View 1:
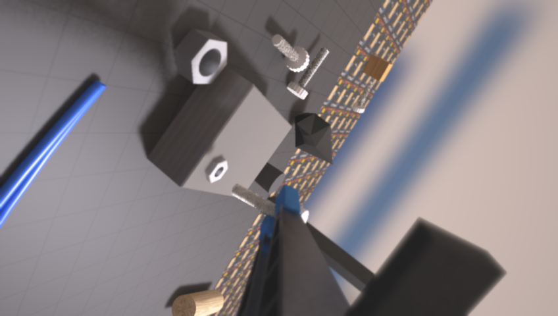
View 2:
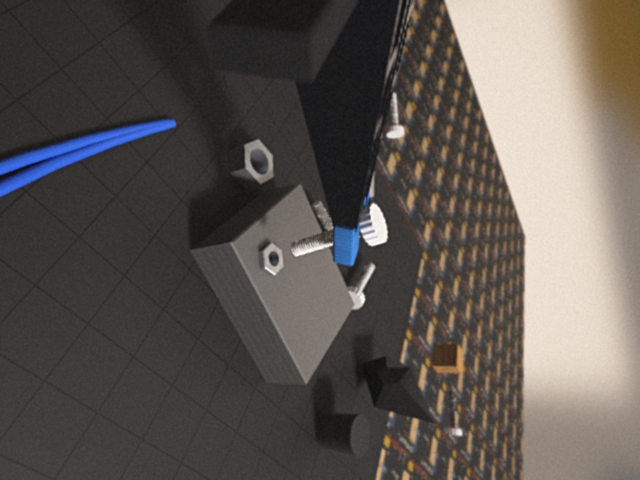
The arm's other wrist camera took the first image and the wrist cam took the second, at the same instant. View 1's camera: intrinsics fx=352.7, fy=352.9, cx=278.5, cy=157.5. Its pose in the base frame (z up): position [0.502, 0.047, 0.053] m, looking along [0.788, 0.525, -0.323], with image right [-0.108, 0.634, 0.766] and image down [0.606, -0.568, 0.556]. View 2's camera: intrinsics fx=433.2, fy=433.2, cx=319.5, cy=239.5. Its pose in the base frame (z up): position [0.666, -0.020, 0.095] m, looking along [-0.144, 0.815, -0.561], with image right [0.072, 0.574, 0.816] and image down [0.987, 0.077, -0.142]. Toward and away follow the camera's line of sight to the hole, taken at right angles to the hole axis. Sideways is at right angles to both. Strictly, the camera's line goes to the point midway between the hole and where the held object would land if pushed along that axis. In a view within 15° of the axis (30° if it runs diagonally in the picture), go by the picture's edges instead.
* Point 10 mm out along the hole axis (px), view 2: [292, 255]
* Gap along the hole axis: 1.3 cm

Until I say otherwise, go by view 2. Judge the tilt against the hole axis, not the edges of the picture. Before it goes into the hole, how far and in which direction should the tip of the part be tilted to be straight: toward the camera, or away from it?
7° away from the camera

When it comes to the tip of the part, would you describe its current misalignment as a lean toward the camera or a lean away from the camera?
Toward
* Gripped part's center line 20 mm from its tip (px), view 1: [269, 208]
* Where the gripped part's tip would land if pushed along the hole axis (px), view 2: [269, 253]

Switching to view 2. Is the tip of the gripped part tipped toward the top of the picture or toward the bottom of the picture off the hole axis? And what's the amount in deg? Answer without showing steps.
Down, 7°

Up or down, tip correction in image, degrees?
Up 7°
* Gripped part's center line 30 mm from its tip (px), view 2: [363, 227]
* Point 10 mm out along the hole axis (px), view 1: [233, 183]
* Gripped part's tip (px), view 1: [234, 189]
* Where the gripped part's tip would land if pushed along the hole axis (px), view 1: [214, 172]
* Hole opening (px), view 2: [273, 258]
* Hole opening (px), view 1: [219, 171]

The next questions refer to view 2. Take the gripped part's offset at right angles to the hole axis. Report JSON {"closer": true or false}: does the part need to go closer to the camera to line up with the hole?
{"closer": false}

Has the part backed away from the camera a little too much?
No

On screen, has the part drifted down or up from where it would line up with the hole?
Up

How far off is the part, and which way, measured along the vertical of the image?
2 mm toward the top
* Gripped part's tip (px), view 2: [294, 249]

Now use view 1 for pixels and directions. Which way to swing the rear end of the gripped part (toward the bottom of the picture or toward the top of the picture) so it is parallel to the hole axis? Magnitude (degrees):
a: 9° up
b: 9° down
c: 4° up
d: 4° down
b

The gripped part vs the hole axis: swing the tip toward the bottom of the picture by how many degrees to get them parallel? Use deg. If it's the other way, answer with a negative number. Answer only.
-9
